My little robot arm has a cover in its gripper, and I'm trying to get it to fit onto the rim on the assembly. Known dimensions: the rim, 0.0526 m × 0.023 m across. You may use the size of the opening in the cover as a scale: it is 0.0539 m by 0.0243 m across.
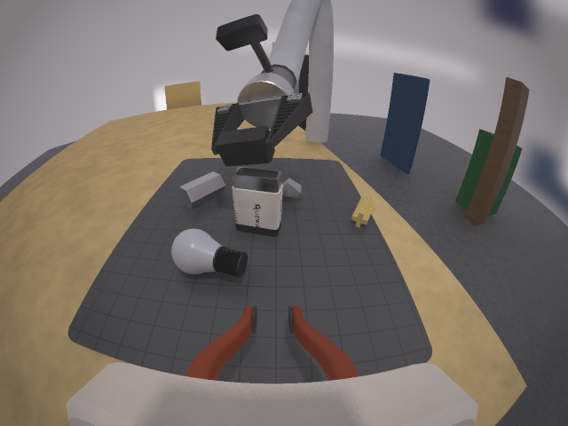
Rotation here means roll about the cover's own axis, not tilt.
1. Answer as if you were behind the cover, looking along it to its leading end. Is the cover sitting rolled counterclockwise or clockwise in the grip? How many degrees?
0°
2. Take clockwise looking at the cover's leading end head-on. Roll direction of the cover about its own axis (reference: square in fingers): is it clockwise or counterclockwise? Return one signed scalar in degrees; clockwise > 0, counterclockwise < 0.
0
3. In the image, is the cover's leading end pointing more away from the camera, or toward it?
Away
